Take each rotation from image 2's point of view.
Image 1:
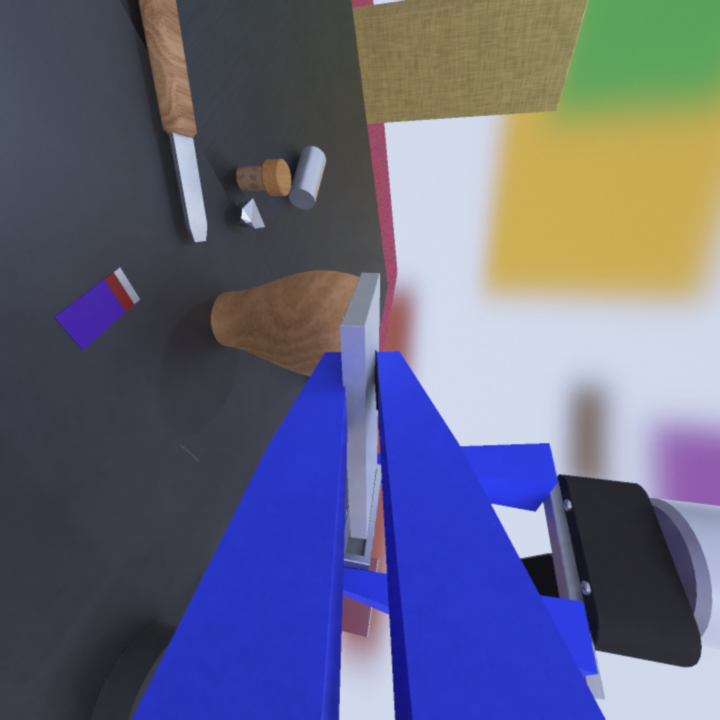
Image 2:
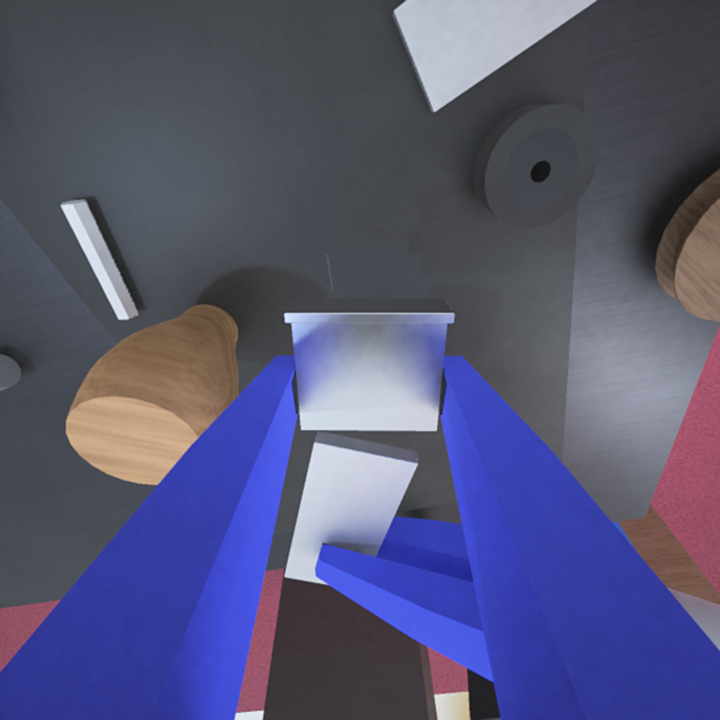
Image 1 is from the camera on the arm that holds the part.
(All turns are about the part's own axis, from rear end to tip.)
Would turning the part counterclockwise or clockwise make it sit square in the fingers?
clockwise
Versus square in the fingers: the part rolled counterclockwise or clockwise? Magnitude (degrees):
counterclockwise, 8°
